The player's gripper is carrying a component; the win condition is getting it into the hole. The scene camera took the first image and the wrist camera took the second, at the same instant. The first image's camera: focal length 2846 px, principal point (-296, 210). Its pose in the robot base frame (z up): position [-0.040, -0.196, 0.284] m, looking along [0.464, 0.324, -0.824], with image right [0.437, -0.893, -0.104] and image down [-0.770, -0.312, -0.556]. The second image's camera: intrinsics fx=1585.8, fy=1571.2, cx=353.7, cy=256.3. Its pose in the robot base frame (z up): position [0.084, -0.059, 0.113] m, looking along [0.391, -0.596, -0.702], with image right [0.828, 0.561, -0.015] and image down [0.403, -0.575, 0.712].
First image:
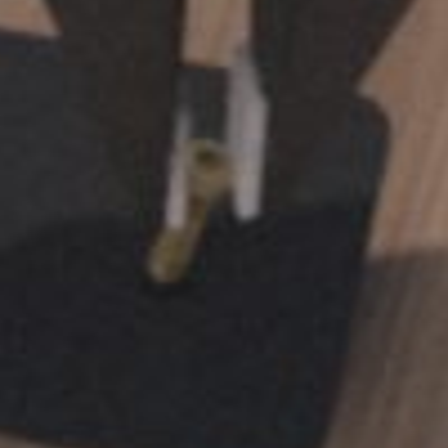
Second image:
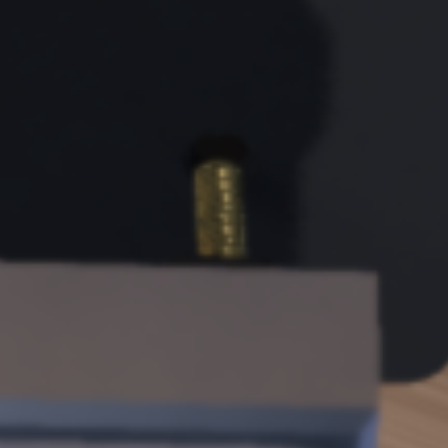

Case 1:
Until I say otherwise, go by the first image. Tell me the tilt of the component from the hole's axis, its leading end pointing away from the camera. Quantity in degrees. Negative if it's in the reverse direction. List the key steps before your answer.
Leading end at (164, 268)
10 mm back along its center line: (187, 210)
If it were straight, that would be at (167, 219)
The difference has a component of 12.2 px away from the camera
At about 7.63 px/mm, that's 12.2 / 7.63 = 1.6 mm
Its tail end leans asin(1.6 / 10) = 9° that way, so its leading end points toward the camera
So: -9
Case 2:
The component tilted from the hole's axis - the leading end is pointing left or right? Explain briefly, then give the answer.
Leading end at (164, 268)
10 mm back along its center line: (187, 210)
If it were straight, that would be at (167, 219)
The difference has a component of 19.9 px right
At about 9.3 px/mm, that's 19.9 / 9.3 = 2.1 mm
Its tail end leans asin(2.1 / 10) = 12° that way, so its leading end points left
So: Left
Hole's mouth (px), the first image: (165, 277)
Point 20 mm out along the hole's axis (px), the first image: (170, 176)
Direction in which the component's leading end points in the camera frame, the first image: [-0.13, 0.66, 0.74]
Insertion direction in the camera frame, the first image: [0.10, 0.56, 0.82]
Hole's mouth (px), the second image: (219, 160)
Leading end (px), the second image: (218, 173)
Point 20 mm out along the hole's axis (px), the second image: (200, 332)
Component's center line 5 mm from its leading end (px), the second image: (220, 222)
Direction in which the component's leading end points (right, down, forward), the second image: [-0.08, -0.86, 0.50]
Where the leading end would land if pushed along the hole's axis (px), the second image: (219, 159)
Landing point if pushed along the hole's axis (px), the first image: (164, 277)
